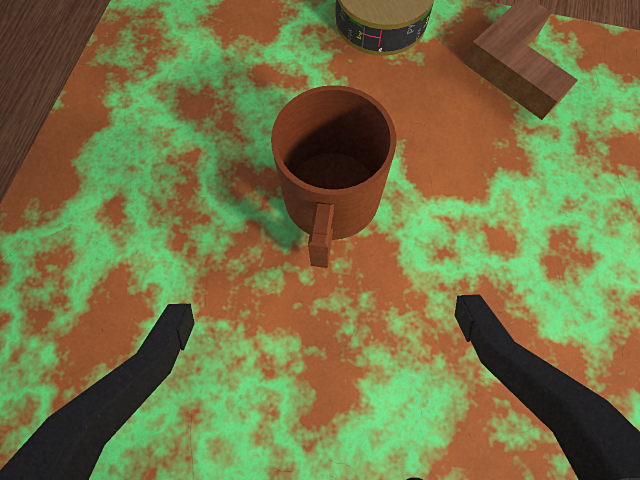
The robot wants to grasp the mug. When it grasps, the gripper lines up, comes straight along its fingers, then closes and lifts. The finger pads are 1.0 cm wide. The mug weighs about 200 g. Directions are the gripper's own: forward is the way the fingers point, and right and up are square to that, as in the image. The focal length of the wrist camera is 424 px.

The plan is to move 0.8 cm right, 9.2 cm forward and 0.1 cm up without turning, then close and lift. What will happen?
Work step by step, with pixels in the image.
Open fingertips: [248, 216] and [423, 210]
Their height above the table: 8.1 cm
Way in: clear.
Between the pads: nothing. They close 0.9 cm to the side of it.
Answer: The fingers miss it, and close on air.

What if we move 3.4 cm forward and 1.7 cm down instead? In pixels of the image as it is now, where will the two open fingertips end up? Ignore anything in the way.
[216, 299] and [430, 292]

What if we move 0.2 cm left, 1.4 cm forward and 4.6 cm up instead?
[176, 189] and [454, 180]

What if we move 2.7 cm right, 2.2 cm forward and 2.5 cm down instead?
[271, 325] and [493, 319]

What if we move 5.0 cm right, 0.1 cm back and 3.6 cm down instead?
[323, 379] and [564, 372]
